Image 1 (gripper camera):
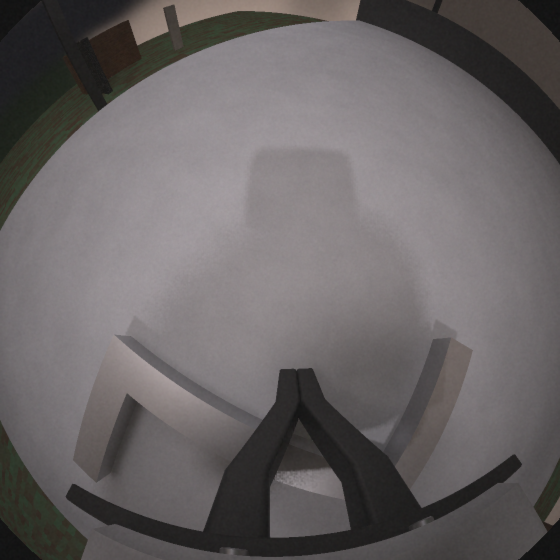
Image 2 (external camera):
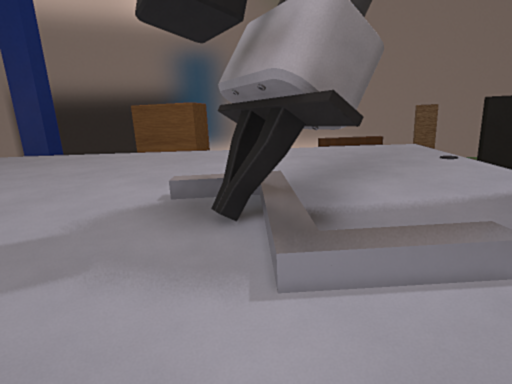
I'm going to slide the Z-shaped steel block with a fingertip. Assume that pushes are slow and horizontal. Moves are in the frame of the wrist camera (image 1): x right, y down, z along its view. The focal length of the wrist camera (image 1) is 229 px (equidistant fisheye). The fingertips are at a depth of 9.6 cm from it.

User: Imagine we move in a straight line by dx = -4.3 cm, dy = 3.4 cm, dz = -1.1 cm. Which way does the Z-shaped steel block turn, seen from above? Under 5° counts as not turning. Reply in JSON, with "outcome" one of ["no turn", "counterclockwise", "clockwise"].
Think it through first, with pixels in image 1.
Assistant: The push goes from (295, 380) to (204, 446).
In image 1, it goes mostly left.
The center of mass is at (259, 445).
The push's line passes above the center of mass.
Pushing left, above the center of mass, turns it counterclockwise.
Answer: {"outcome": "counterclockwise"}
